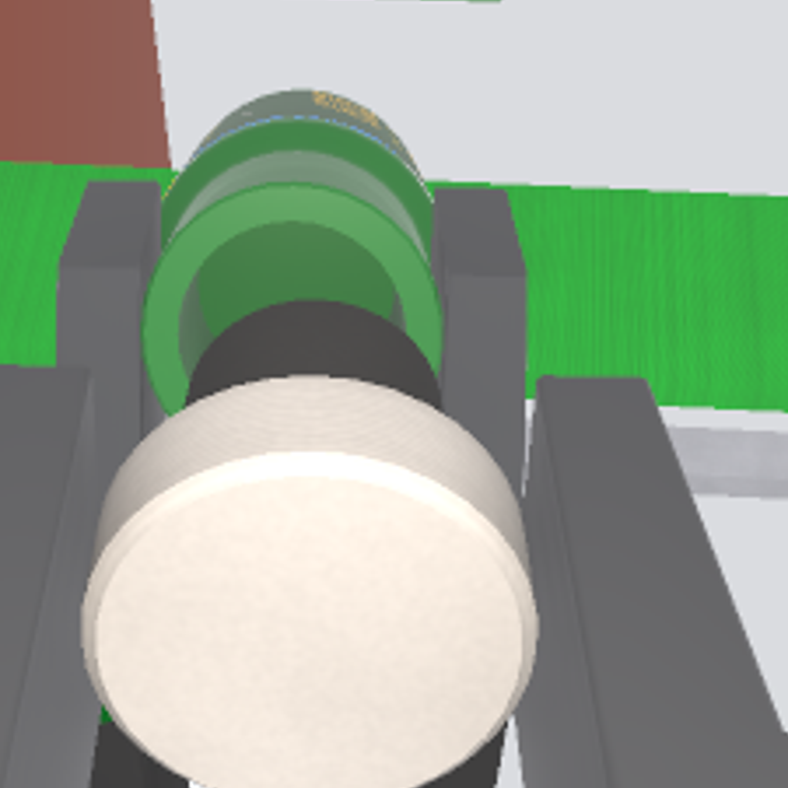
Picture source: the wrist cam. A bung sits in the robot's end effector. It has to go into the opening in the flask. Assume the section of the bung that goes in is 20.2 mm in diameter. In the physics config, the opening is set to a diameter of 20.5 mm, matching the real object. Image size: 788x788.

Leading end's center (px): (313, 412)
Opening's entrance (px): (292, 336)
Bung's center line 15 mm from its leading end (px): (311, 529)
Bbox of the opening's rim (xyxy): [178, 221, 405, 446]
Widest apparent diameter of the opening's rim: 228 px
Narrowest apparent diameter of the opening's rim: 224 px
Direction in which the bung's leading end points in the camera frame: [0.00, -0.59, 0.81]
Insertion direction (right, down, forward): [-0.01, -0.31, 0.95]

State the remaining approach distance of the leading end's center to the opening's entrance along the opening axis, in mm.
Can't tell exactly when looking along the axis: probably 20 to 38 mm. A side view would settle it.
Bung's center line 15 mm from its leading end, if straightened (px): (312, 465)
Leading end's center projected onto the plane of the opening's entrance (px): (315, 337)

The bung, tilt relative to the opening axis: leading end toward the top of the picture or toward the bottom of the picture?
Up

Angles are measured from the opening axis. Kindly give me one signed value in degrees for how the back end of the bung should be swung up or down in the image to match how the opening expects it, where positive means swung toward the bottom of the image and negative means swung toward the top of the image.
-18°

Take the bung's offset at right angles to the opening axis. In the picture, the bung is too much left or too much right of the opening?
Too much right

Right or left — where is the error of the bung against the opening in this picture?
Right

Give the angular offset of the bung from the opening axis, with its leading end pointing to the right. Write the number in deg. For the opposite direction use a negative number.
0
